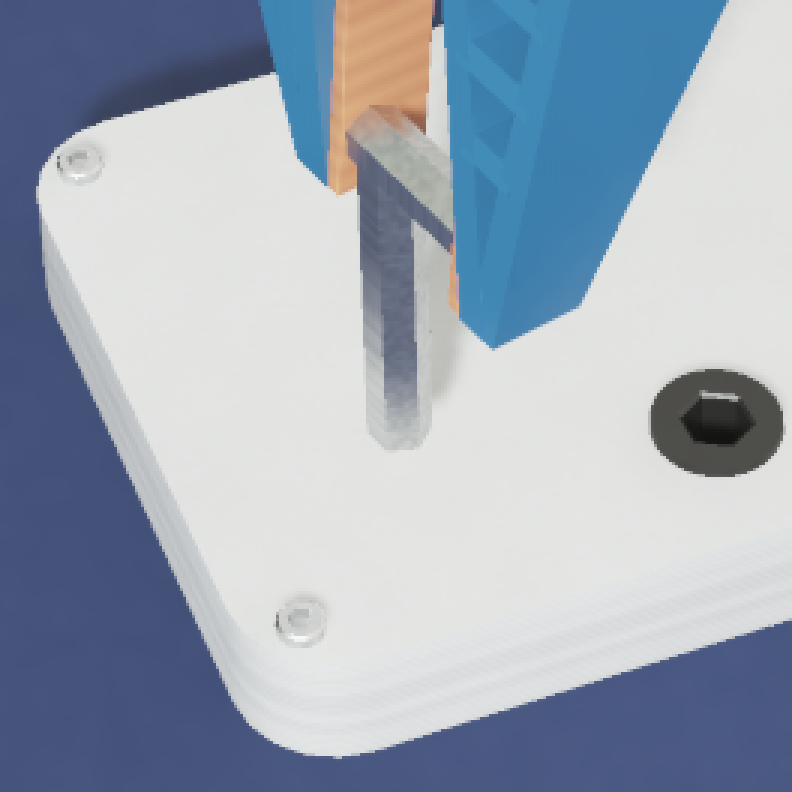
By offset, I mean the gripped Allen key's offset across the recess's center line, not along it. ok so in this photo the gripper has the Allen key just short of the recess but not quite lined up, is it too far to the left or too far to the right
too far to the left
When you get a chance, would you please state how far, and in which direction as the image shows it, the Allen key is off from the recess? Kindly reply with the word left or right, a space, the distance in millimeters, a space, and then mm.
left 29 mm
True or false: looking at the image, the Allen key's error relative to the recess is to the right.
False
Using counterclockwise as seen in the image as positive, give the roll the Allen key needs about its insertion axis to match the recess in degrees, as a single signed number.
-15.2
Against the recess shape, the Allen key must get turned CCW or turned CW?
CW
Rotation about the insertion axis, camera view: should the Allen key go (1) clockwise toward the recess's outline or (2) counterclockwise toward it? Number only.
1
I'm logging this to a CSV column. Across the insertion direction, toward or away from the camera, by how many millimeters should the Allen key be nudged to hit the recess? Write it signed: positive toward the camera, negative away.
-10
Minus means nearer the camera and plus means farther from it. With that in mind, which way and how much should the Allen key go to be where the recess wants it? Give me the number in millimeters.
+10 mm
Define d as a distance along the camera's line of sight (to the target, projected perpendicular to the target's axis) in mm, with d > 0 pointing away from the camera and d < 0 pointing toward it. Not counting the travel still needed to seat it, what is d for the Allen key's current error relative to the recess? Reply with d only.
-10
